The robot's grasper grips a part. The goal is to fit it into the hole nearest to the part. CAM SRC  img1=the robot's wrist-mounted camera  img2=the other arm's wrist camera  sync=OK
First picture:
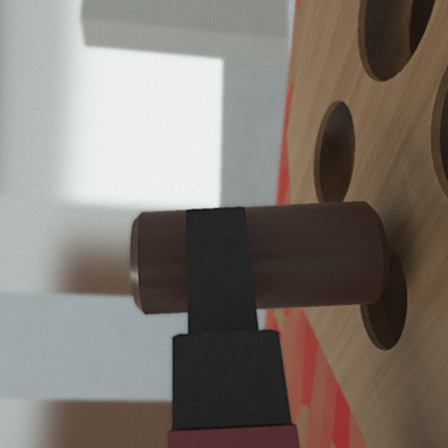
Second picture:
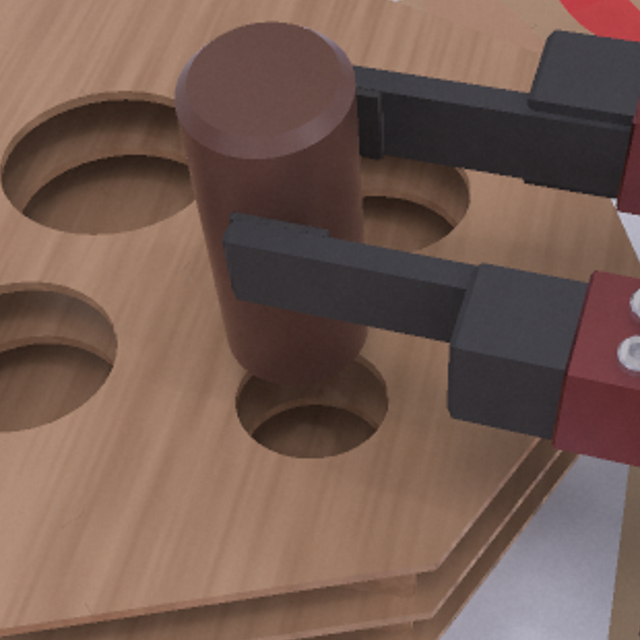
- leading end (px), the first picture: (373, 251)
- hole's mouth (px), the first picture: (380, 295)
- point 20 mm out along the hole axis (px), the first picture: (305, 292)
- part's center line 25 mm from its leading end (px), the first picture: (272, 256)
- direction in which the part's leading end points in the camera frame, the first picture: [1.00, -0.05, 0.01]
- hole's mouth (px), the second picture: (311, 399)
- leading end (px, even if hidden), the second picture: (298, 331)
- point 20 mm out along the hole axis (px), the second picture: (308, 316)
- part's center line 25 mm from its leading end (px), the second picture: (285, 239)
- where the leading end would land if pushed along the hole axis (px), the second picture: (299, 349)
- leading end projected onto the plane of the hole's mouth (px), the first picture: (390, 252)
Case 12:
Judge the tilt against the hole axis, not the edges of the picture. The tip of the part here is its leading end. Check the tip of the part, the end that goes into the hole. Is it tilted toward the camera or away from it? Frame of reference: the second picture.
Away from it
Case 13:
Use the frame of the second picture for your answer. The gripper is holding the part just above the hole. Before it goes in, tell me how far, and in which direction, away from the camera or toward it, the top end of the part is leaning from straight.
9 degrees, toward the camera
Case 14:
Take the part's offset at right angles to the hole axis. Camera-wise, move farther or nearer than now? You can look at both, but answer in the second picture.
Nearer
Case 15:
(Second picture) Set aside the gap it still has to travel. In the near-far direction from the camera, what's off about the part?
It's too far from the camera.
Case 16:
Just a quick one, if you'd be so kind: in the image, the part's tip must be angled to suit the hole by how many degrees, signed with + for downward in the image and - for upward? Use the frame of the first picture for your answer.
+5°
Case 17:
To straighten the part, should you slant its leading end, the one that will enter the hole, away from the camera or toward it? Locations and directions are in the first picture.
away
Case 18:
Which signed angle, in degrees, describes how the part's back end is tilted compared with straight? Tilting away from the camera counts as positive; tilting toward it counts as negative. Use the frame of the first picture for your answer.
+8°
